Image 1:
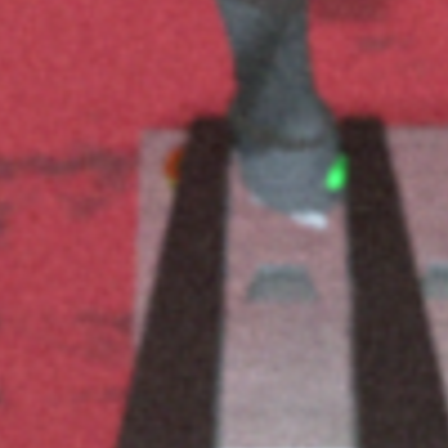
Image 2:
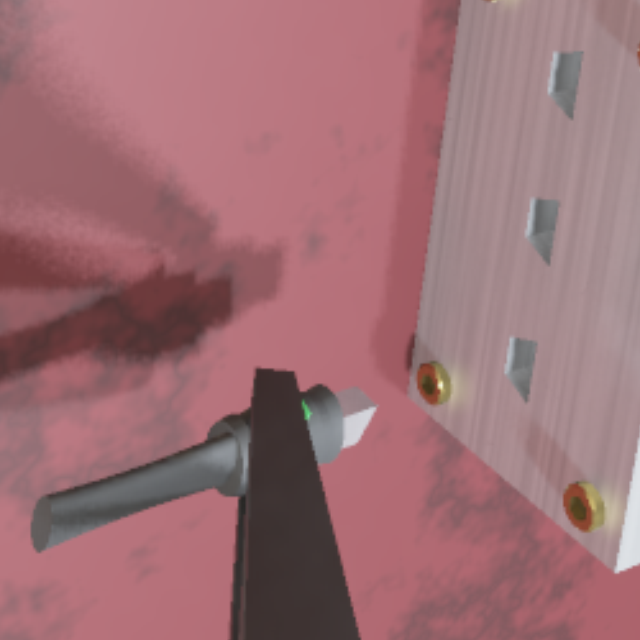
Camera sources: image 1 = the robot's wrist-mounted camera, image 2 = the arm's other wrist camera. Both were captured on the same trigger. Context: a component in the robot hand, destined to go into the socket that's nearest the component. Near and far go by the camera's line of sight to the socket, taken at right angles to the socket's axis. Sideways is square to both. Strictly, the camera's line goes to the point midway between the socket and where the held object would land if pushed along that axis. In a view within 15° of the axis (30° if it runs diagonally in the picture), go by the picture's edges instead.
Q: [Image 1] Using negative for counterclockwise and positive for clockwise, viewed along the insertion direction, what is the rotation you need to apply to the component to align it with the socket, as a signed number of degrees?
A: -24°

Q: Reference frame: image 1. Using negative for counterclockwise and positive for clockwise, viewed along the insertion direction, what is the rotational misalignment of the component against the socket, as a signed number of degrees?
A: +24°

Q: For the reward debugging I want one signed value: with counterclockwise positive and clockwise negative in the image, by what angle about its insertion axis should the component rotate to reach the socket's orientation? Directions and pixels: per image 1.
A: 24°

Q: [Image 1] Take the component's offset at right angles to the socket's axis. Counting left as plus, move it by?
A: 2.1 mm

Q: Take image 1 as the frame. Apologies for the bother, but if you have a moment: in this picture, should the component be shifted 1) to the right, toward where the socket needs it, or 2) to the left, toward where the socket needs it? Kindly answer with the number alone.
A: 2

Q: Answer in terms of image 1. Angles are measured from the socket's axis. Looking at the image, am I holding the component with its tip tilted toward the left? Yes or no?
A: No

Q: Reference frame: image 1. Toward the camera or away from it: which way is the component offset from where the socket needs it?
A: Toward

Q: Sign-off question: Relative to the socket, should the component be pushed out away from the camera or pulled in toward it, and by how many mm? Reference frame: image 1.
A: Out away from the camera, 2.8 mm
